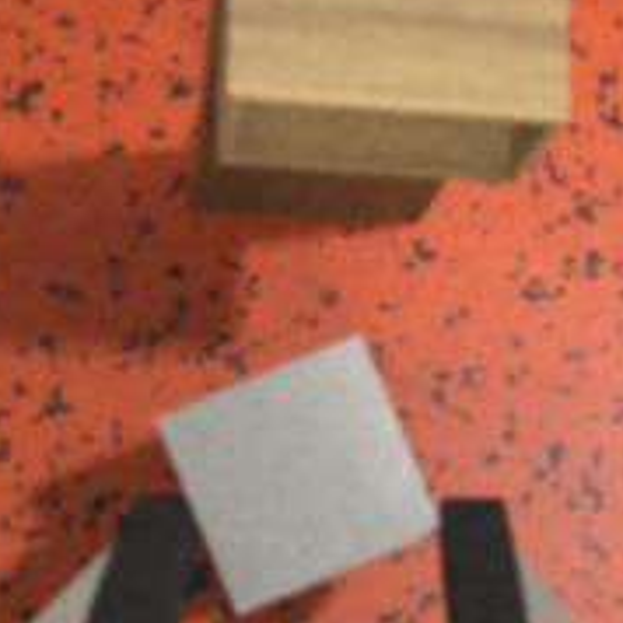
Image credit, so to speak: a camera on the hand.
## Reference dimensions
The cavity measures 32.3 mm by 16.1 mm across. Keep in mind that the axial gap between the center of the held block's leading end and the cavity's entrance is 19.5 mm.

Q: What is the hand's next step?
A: Tilt the held block's rear end 23° left and 4° towards the camera, pivoting on its leading end. Turn it 10° clockwise, as seen from its rear end. Move the held block 0.0143 m right and 0.0309 m towards the camera. Then slide it straight in.
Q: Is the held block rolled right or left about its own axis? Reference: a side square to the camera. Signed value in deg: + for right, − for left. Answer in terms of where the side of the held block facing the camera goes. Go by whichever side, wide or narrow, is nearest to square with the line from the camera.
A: -1
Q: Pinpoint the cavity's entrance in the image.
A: x=384, y=143
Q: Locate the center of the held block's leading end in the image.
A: x=260, y=380
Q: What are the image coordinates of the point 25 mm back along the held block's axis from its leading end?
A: x=335, y=558
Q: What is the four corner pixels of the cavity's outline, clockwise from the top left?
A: x=240, y=101, x=552, y=125, x=508, y=180, x=229, y=161
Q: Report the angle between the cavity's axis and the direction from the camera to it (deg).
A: 68°
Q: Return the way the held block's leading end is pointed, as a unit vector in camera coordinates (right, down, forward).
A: [-0.39, -0.92, 0.00]
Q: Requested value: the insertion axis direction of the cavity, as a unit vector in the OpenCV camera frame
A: [0.01, -1.00, 0.08]
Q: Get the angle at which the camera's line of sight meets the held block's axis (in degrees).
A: 82°
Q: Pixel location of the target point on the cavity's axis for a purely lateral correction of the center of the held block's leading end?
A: x=383, y=321
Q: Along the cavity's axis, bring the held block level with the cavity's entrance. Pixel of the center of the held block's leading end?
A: x=262, y=233
